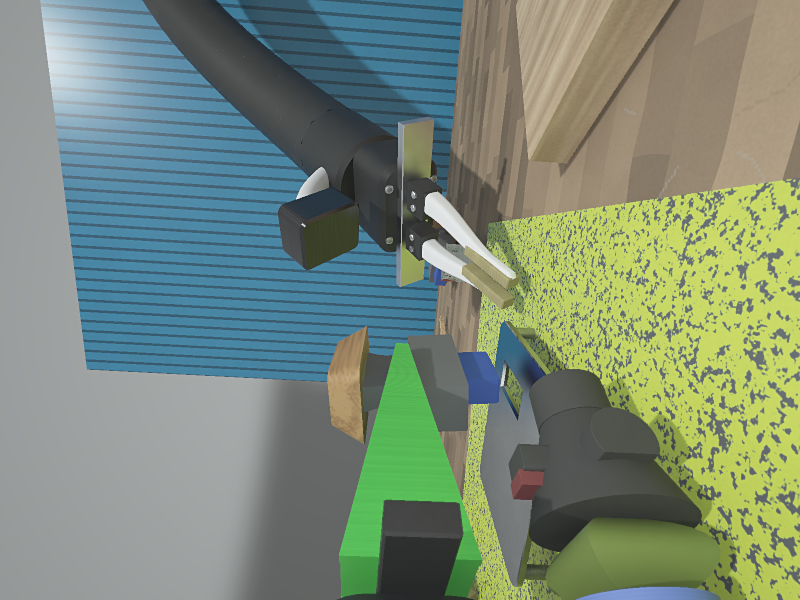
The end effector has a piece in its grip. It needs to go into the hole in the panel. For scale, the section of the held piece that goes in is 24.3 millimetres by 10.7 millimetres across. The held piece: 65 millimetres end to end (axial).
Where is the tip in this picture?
(492, 375)
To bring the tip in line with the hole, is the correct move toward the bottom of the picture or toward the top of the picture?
Down
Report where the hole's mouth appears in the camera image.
(510, 388)
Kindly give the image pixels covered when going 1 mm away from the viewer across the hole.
0.8
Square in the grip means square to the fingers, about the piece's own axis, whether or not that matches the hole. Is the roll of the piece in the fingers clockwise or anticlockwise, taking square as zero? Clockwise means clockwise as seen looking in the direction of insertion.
Anticlockwise
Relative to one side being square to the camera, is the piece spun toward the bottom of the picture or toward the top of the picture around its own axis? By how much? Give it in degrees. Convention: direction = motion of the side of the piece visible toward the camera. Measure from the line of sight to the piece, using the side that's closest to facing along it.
29° down
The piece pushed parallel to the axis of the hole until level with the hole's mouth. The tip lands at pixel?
(511, 376)
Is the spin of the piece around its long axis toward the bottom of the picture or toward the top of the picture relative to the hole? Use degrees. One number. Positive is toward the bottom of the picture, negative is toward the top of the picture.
1
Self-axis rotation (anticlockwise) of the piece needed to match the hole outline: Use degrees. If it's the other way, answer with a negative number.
1
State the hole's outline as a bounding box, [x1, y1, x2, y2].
[501, 362, 521, 417]
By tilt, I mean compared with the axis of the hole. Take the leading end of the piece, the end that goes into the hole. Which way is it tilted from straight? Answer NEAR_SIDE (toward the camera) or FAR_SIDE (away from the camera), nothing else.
NEAR_SIDE
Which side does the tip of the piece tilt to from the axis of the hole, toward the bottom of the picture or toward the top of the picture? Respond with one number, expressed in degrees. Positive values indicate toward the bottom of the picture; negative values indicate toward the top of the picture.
-5
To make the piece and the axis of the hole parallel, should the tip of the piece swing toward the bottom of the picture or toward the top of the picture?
Down
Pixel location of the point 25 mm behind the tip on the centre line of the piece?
(431, 377)
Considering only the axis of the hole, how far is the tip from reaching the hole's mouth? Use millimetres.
7.7 mm
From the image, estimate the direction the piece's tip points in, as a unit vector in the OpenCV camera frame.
[1.00, -0.03, 0.00]
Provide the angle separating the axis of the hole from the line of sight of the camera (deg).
73
